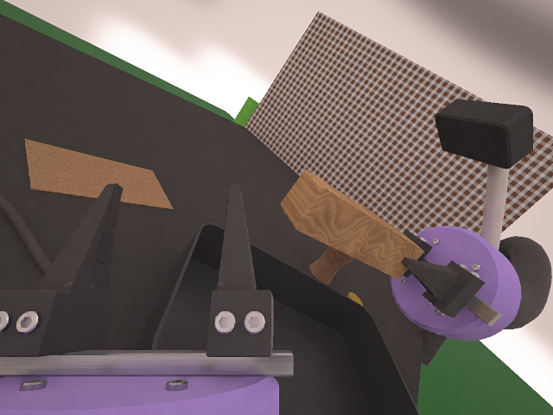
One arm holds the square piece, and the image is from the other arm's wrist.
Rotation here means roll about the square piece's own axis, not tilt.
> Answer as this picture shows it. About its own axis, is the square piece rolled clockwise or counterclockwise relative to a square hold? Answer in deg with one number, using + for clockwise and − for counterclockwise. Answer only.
4
